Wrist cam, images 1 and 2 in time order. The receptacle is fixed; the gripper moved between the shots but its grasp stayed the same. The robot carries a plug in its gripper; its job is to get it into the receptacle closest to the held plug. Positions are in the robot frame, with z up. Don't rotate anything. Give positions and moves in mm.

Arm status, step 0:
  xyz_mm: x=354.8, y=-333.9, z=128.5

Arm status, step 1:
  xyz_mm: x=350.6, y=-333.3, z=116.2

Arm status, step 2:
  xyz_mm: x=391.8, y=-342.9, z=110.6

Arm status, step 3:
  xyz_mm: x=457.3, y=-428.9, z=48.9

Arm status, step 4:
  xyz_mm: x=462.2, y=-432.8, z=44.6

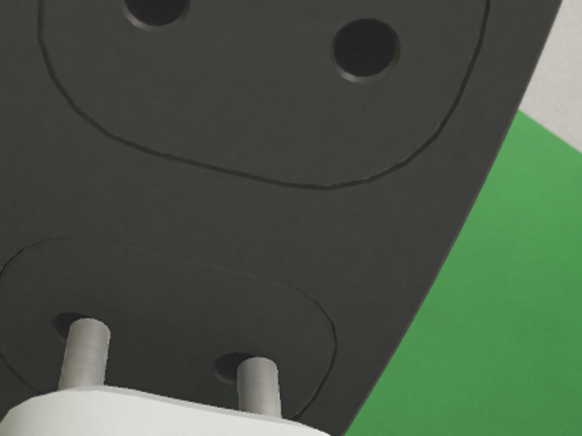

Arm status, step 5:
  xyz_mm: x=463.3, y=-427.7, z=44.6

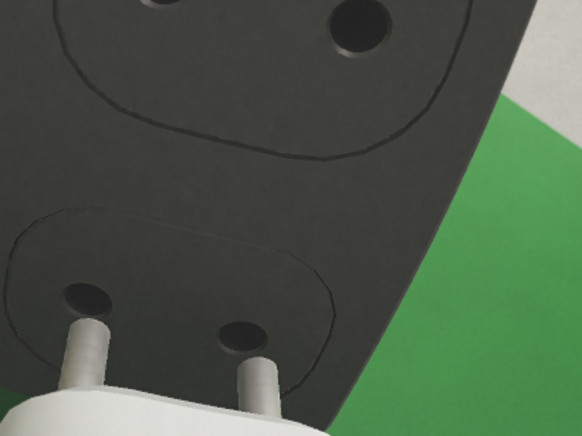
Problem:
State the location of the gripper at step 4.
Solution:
x=462.2, y=-432.8, z=44.6
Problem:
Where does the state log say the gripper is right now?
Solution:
x=463.3, y=-427.7, z=44.6
